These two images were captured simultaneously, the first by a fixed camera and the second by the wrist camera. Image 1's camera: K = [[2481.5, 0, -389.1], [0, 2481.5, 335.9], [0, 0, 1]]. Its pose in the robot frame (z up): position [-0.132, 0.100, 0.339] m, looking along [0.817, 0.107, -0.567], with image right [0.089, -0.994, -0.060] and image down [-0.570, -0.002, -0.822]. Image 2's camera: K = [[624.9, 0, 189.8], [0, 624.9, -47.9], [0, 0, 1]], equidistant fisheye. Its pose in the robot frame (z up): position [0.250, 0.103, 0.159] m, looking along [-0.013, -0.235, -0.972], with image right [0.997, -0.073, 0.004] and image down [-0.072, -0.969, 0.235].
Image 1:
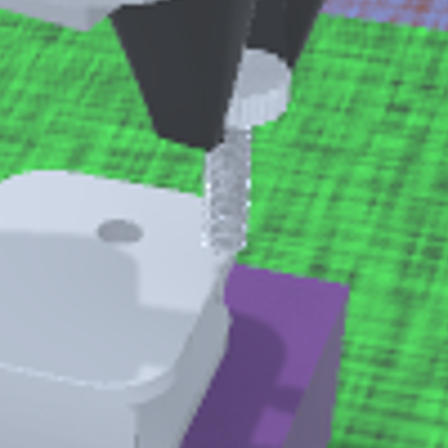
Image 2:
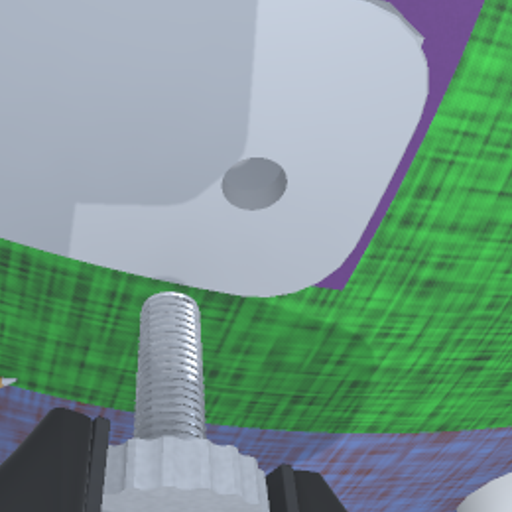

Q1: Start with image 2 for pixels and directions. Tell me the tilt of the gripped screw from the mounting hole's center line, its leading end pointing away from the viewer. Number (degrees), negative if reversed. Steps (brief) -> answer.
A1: Leading end at (170, 310)
30 mm back along its center line: (169, 499)
If it were straight, that would be at (164, 504)
The difference has a component of 4.7 px toward the viewer
At about 3.97 px/mm, that's 4.7 / 3.97 = 1.2 mm
Its back end leans asin(1.2 / 30) = 2° that way, so its leading end points away from the viewer
Answer: 2

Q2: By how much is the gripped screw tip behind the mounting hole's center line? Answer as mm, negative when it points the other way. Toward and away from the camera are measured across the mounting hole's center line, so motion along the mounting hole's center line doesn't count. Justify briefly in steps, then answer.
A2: Image 2: leading end at (170, 310), mounting hole at (254, 184)
Image 1: leading end at (224, 242), mounting hole at (119, 232)
Let g be the gap along the axis, d the offset away from image 2's camera, and s the offset to the right in image 2
s ≈ -11.8 mm
In image 2 it looks 15.7 mm out along the axis: 0.58 g + 0.81 d + 0.1 s = 15.7
In image 1 it looks -0.8 mm out along the axis: 0.85 g + 0.05 d + 0.53 s = -0.8
Solving: g = 5.4 mm, d = 17.0 mm
Answer: 17.0

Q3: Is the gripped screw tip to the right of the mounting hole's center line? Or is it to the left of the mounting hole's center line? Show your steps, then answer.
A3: Leading end at (170, 310), mounting hole at (254, 184)
Gap along the axis ≈ 5.4 mm
Pushed straight in, it lands at (171, 283)
Its miss has a component of 88.5 px to the left
Scale that way ≈ 7.48 px/mm
Offset = 88.5 / 7.48 = 11.8 mm
Answer: left

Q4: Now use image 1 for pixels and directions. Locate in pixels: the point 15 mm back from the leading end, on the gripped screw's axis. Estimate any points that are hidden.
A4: (227, 168)

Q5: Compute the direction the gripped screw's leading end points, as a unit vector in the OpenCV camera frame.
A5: [0.10, 0.83, 0.55]

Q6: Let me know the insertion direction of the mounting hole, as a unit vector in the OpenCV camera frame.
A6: [0.06, 0.82, 0.57]

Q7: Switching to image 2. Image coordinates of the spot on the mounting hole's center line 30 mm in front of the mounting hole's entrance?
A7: (284, 366)

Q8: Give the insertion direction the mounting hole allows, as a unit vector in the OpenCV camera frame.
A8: [0.00, -0.24, 0.97]

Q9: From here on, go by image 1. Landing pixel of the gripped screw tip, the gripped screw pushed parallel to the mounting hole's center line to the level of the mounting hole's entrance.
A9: (221, 268)

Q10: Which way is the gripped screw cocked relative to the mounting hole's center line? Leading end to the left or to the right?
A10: right
